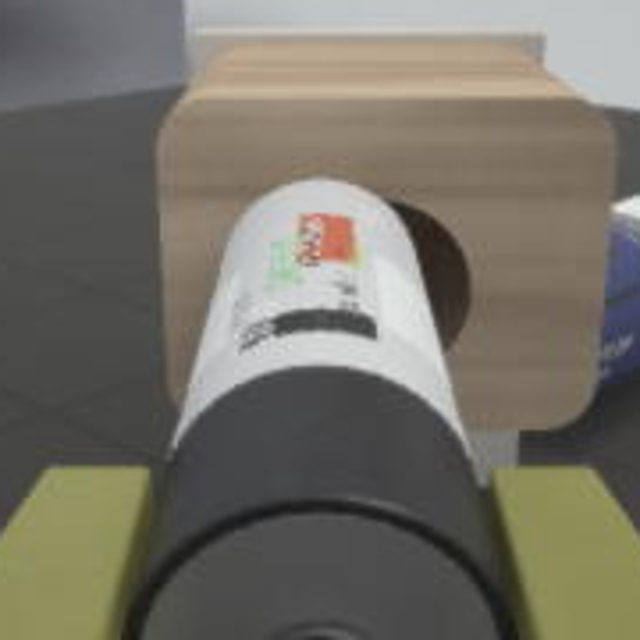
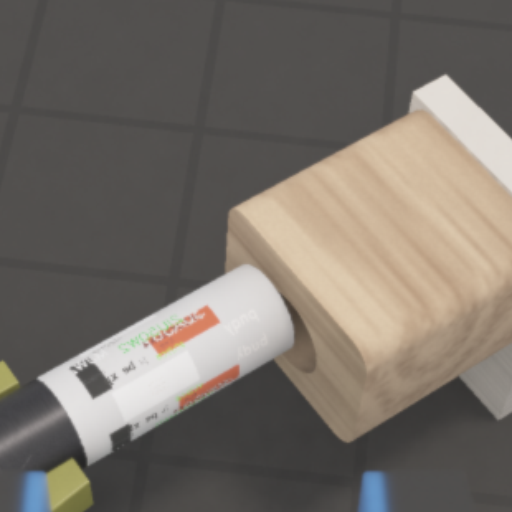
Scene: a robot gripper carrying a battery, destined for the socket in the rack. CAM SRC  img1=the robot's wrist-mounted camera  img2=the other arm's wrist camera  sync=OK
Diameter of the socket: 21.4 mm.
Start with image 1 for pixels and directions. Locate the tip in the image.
[319, 274]
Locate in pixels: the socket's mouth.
[374, 294]
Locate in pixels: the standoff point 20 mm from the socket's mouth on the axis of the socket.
[384, 361]
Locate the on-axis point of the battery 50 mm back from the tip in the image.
[319, 493]
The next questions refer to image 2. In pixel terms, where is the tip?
[267, 306]
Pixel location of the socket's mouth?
[287, 330]
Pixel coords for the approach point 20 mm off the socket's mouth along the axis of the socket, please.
[211, 373]
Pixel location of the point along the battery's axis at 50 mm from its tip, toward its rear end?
[71, 417]
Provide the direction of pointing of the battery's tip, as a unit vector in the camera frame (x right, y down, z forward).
[0.83, -0.47, 0.31]
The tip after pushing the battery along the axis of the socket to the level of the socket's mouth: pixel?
[271, 303]
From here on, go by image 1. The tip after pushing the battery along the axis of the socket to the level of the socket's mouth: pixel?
[319, 270]
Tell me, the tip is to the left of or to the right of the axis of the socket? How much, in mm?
left, 6 mm
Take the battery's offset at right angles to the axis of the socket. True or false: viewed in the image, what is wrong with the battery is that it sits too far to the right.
False
